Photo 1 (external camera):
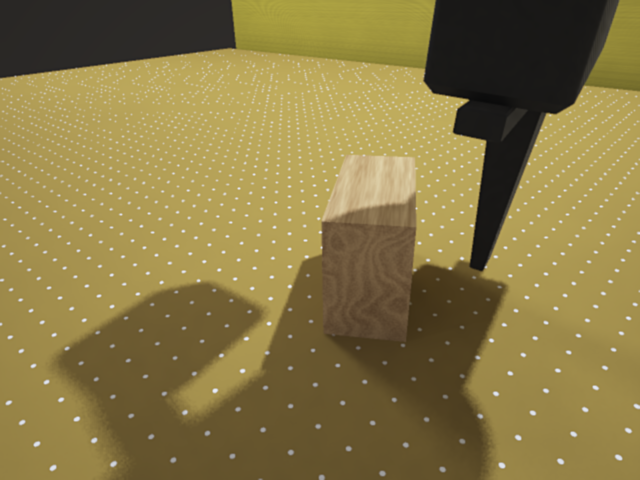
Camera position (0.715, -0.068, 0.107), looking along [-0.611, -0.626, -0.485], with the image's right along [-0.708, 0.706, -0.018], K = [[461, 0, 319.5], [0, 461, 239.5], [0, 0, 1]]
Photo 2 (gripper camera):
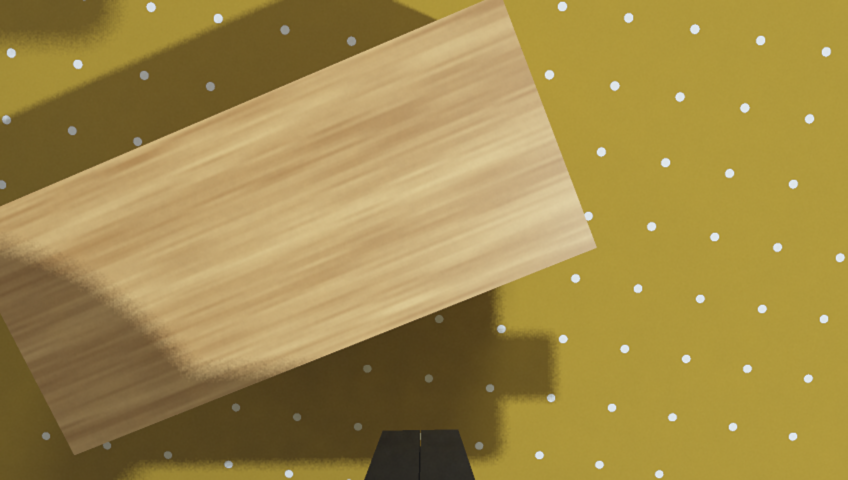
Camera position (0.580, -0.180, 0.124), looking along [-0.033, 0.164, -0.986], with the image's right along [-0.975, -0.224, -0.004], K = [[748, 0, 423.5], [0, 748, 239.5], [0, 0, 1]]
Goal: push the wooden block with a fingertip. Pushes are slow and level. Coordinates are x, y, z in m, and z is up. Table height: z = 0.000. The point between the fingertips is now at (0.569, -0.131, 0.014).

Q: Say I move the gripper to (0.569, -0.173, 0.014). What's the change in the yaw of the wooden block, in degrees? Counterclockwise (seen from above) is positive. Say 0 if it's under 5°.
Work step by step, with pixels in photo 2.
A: The push goes from (420, 441) to (485, 179).
In photo 2, it goes mostly up.
The center of mass is at (308, 210). Projected to the push's height, it's at (316, 203).
The push's line passes right of the center of mass.
Pushing up, right of the center of mass, turns it counterclockwise.
Answer: 22
